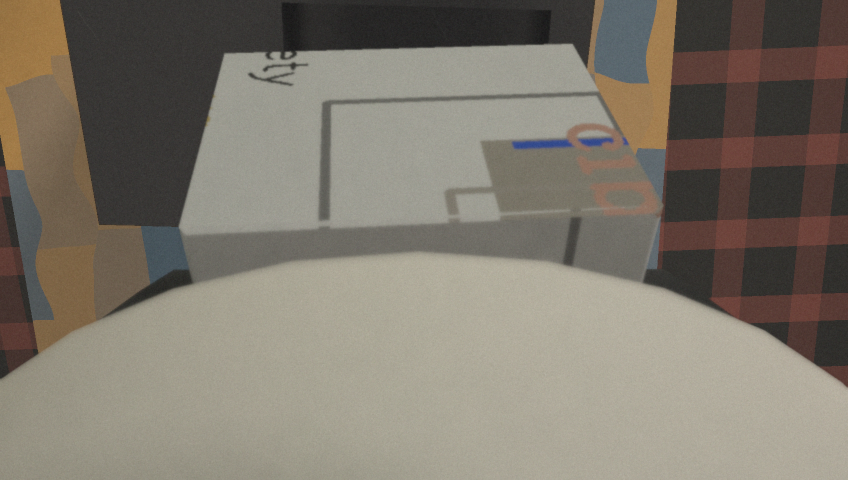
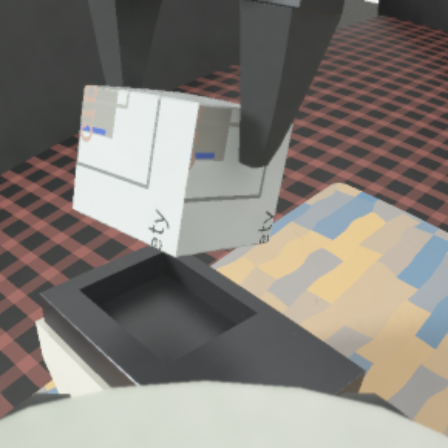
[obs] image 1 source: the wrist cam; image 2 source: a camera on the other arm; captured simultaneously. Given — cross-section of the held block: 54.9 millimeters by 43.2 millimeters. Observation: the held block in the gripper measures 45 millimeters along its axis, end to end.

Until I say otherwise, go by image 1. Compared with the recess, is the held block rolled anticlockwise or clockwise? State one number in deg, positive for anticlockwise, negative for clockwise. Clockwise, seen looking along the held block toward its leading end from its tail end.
+1
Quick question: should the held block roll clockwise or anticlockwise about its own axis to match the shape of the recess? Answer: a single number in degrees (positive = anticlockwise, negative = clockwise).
-1
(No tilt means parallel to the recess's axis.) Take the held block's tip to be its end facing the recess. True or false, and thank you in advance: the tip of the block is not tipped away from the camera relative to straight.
True
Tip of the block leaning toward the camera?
Yes
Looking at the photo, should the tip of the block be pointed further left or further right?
It should be pointed further right.
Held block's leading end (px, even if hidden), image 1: [402, 161]
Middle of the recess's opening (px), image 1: [414, 111]
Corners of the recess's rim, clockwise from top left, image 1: [281, 2], [551, 10], [532, 207], [291, 200]
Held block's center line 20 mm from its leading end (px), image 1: [410, 232]
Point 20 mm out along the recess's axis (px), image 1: [412, 138]
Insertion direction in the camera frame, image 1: [0.01, -0.42, 0.91]
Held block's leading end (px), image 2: [168, 224]
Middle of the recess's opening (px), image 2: [165, 300]
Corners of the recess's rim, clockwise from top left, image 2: [78, 289], [164, 251], [257, 313], [167, 365]
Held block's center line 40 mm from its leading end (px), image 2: [185, 110]
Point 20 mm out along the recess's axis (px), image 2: [165, 256]
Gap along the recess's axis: 34 mm
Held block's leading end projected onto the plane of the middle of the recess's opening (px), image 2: [168, 302]
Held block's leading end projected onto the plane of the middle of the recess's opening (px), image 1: [407, 110]
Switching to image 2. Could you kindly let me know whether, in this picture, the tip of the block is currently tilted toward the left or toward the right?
The tip is tilted toward the left.
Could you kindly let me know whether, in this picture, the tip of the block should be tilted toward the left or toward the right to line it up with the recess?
The tip should be tilted toward the right.
